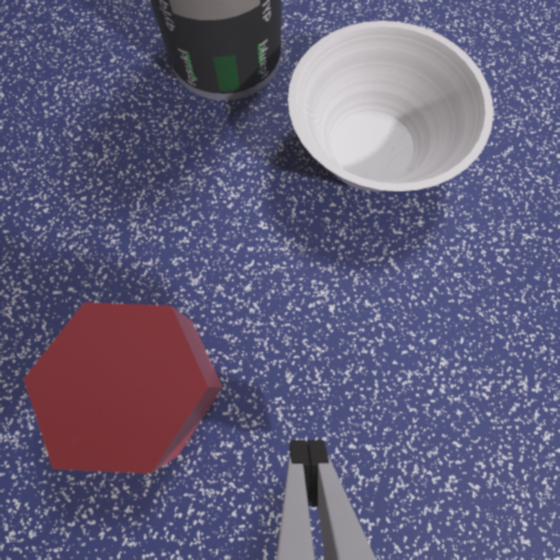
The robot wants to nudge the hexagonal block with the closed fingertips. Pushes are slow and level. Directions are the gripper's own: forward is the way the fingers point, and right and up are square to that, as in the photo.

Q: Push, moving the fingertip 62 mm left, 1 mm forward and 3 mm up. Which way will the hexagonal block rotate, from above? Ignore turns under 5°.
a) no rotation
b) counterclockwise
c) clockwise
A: c
